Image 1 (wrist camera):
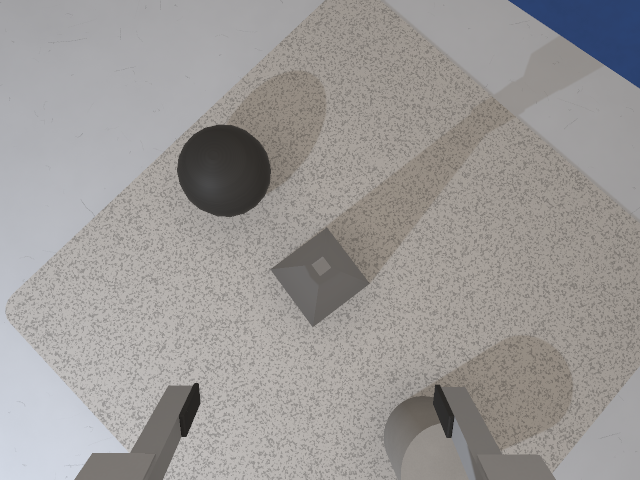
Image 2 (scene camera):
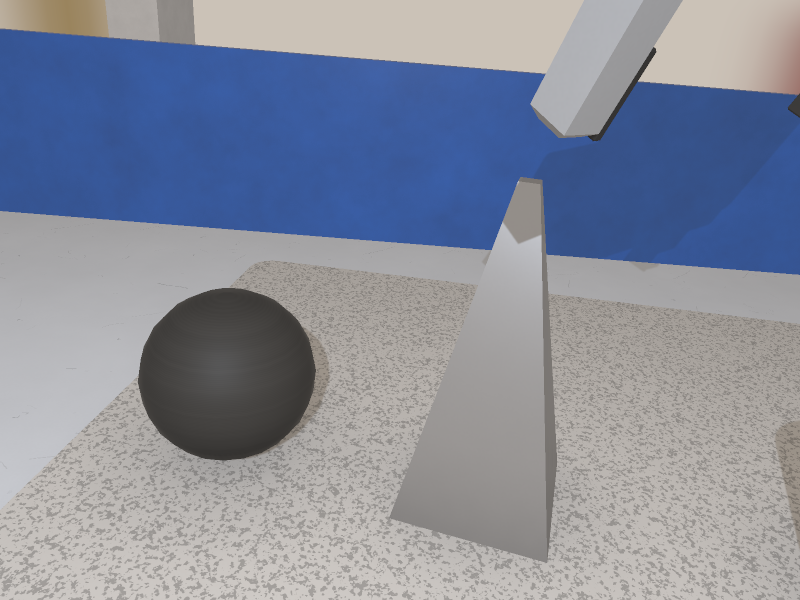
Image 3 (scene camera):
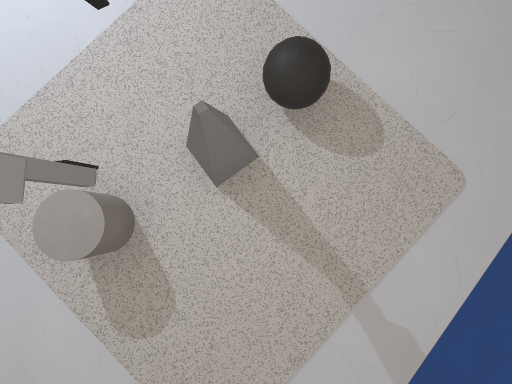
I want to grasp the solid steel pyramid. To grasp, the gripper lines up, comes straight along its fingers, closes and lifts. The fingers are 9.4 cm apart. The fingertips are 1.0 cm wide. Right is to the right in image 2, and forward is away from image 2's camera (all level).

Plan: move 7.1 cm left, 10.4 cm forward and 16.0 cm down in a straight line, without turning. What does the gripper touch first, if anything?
The solid steel pyramid
